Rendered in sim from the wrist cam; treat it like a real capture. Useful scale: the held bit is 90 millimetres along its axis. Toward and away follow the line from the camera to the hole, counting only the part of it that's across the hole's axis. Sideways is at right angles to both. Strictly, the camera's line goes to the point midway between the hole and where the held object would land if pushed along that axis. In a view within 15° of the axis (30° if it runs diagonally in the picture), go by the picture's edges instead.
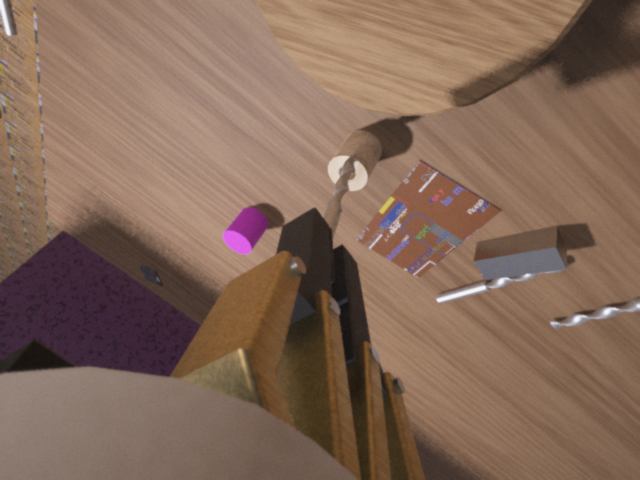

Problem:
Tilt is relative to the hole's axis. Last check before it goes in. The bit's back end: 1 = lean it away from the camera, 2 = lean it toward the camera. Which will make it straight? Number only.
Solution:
1
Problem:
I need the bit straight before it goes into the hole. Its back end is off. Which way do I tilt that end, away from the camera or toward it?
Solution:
Away from the camera.
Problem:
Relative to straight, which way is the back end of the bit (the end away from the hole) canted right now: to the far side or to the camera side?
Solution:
Camera side
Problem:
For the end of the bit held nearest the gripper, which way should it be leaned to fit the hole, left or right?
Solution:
left
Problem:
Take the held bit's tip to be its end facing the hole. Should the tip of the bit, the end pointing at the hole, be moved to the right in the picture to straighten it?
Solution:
Yes
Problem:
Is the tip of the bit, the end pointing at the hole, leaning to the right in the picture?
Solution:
No
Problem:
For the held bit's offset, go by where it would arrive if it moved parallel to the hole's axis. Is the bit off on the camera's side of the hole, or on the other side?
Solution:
the camera's side
